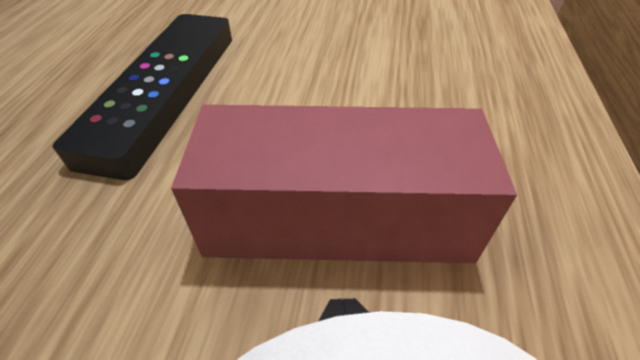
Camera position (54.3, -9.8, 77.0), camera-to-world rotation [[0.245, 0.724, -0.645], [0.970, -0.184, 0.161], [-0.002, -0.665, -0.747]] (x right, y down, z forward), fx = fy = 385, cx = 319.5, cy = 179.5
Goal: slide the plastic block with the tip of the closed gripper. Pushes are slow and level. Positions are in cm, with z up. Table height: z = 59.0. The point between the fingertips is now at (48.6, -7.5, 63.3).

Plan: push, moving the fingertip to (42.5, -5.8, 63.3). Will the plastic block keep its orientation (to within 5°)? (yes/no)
yes
